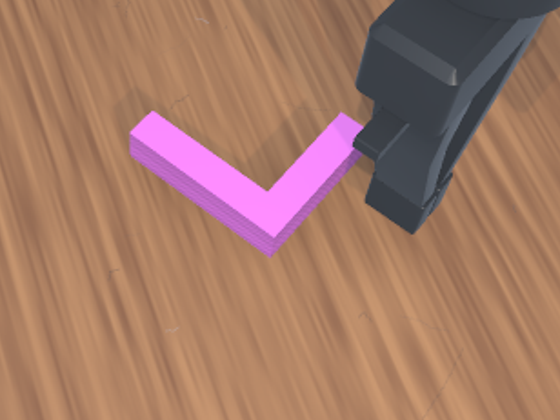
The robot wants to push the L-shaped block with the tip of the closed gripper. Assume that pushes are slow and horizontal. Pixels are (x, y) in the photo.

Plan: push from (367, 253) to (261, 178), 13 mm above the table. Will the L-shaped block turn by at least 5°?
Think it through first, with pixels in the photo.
In the photo, it goes mostly left.
The center of mass is at (253, 178).
The push's line passes through the center of mass.
Pushing left, through the center of mass, slides it with almost no turn.
Answer: No.
